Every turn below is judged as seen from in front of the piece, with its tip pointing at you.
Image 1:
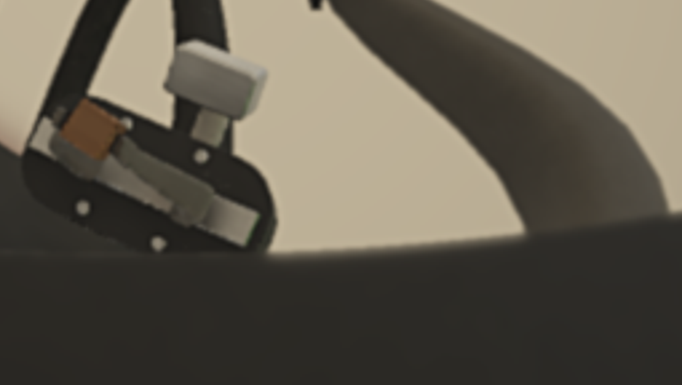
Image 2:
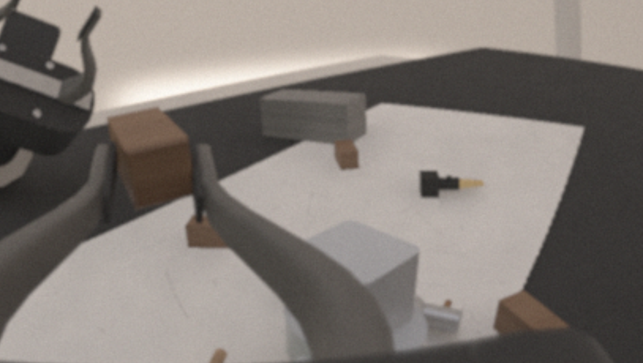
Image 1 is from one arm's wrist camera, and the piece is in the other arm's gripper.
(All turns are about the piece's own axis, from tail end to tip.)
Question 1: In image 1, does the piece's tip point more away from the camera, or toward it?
Toward
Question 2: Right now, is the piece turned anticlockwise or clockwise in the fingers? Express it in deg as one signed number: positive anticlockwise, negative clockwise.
-9
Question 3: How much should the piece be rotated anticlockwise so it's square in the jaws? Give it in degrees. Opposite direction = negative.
9
